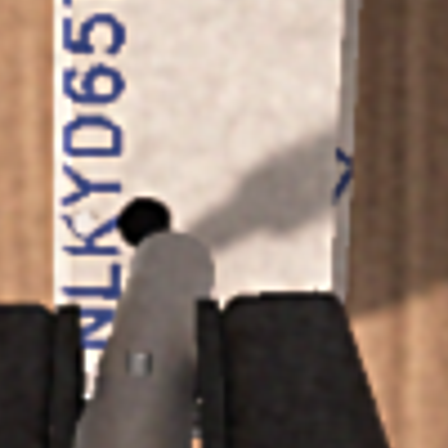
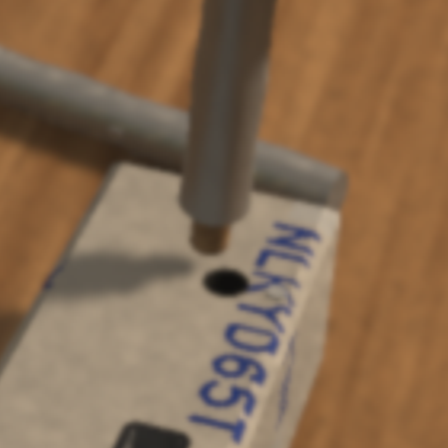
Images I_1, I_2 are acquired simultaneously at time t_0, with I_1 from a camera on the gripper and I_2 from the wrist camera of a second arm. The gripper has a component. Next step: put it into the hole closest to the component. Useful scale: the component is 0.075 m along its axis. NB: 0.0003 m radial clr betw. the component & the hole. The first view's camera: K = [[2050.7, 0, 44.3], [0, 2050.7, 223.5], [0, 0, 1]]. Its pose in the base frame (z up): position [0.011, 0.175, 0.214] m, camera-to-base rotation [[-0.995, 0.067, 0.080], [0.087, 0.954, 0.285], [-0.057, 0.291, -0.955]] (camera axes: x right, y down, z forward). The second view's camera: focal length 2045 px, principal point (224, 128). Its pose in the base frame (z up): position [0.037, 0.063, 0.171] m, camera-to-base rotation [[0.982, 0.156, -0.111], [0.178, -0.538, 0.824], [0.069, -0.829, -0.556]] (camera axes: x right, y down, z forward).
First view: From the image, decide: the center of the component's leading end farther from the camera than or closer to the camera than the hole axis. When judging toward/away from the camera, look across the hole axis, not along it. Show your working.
The first view: leading end at (174, 258), hole at (145, 223)
The second view: leading end at (208, 243), hole at (226, 282)
Let g be the gap along the axis, d the offset away from the first view's camera, and s the offset to the right in the first view
s ≈ 2.6 mm
In the first view it looks 2.9 mm out along the axis: 0.29 g + 0.96 d - 0.02 s = 2.9
In the second view it looks 3.9 mm out along the axis: 0.79 g + 0.6 d + 0.13 s = 3.9
Solving: g = 2.8 mm, d = 2.2 mm
Answer: Farther

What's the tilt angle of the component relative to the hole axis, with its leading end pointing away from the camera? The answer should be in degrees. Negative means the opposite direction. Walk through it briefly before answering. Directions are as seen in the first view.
If it were straight, the component would be seen about 18° from end-on
It's seen about 13° from end-on
Its tail end leans 18 - 13 = 5° closer to the camera, so its leading end points farther from the camera
Answer: 5

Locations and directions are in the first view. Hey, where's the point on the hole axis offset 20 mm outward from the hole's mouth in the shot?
(142, 297)

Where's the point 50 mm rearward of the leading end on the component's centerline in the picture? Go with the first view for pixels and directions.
(136, 434)

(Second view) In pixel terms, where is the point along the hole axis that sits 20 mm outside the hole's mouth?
(240, 120)

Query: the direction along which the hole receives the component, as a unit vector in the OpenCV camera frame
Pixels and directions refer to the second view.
[-0.07, 0.83, 0.56]

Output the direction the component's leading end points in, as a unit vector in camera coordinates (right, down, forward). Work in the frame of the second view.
[-0.10, 0.77, 0.63]

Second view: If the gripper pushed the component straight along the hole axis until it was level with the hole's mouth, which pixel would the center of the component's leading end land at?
(207, 264)

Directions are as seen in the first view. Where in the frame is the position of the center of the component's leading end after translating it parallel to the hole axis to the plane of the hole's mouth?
(174, 249)
